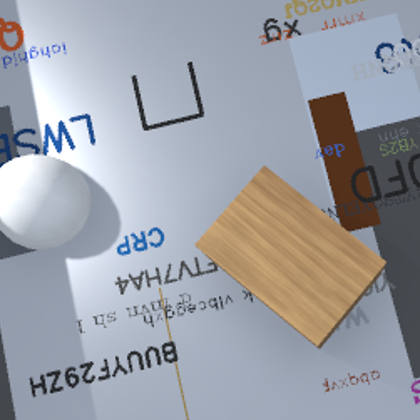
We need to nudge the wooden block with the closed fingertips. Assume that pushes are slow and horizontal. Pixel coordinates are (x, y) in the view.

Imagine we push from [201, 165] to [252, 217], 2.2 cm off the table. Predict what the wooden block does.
It slides along with almost no turn.
